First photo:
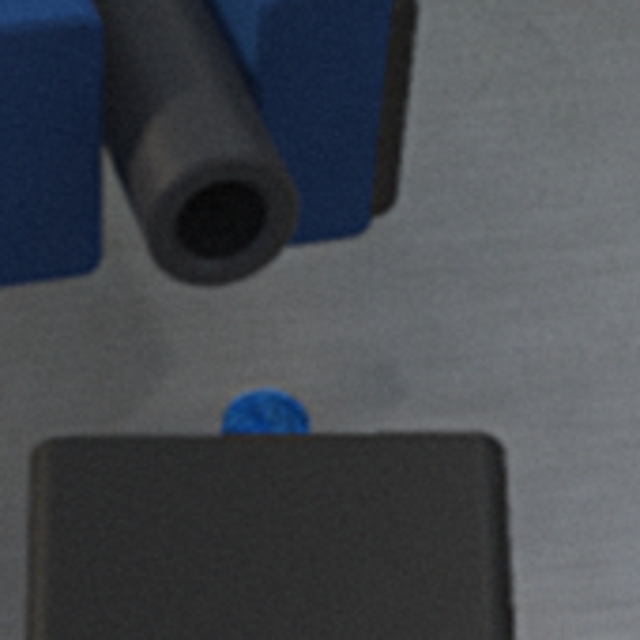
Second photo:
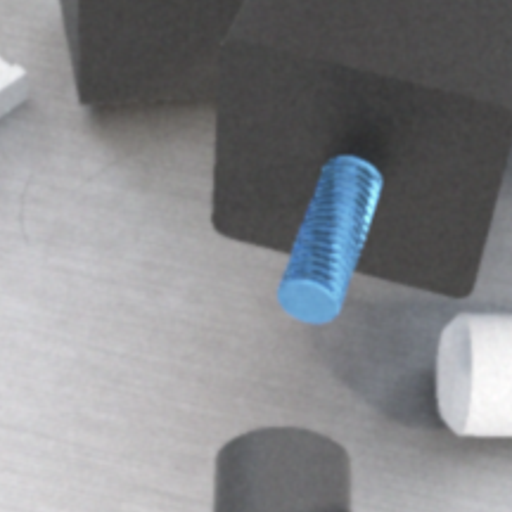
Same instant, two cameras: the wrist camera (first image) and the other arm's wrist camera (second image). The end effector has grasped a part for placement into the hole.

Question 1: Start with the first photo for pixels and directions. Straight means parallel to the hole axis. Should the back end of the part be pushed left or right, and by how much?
Right, 15.3°

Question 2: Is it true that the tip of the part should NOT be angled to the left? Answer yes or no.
no

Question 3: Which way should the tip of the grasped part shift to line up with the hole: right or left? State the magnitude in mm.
Right, 3 mm

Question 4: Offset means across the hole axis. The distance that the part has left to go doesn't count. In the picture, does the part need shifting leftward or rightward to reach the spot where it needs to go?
It needs shifting rightward.

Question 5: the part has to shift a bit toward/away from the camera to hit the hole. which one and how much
toward, 1 mm

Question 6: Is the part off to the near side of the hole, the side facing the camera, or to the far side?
far

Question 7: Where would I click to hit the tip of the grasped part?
(265, 421)

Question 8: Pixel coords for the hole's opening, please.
(224, 226)

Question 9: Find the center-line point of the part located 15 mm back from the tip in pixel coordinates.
(267, 586)

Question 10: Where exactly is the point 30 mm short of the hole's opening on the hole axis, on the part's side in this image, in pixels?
(355, 514)

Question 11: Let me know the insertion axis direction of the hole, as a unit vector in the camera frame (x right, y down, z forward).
[-0.27, -0.75, 0.60]

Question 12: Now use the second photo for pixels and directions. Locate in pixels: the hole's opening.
(282, 460)

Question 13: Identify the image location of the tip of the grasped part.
(307, 303)

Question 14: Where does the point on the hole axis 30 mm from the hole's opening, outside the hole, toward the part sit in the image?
(284, 184)

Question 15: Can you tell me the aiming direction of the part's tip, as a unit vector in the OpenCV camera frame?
[-0.28, 0.74, -0.62]

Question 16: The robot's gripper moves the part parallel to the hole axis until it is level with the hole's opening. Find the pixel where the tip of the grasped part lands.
(308, 475)

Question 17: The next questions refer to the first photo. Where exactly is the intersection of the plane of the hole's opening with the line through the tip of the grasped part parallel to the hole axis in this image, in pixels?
(193, 257)

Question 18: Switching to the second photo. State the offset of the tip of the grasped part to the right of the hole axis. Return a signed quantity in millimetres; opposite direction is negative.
2

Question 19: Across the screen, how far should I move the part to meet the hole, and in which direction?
2 mm to the left
